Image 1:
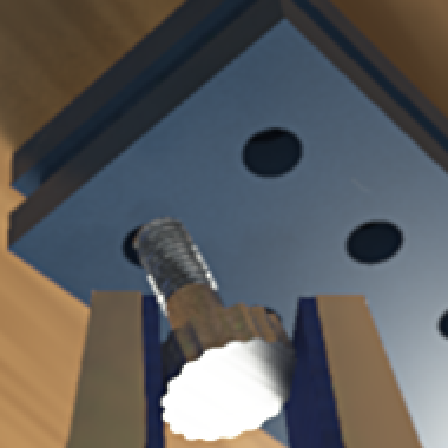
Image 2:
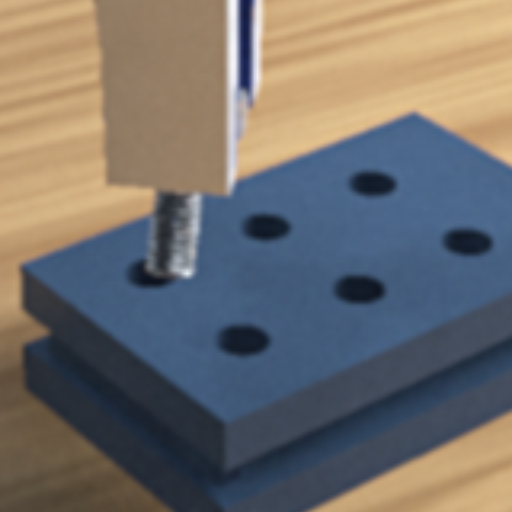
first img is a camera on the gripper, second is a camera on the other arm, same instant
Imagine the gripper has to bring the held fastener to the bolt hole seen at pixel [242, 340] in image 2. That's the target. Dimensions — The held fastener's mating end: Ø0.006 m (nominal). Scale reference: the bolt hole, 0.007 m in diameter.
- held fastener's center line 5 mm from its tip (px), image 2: [173, 230]
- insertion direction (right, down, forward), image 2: [-0.01, 0.88, 0.48]
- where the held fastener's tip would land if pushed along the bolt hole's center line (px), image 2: [169, 332]
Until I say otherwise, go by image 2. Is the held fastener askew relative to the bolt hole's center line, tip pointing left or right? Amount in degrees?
5° left
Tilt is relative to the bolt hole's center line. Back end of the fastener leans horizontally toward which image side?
Right
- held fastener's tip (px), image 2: [169, 269]
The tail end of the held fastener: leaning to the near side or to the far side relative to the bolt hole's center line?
far side
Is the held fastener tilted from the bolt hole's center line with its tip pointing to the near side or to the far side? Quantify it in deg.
14° to the near side
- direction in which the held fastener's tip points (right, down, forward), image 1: [-0.28, -0.68, 0.68]
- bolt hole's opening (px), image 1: [151, 246]
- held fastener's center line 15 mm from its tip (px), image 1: [206, 334]
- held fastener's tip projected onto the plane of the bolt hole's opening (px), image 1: [155, 185]
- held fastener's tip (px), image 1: [160, 236]
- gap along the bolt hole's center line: 9 mm
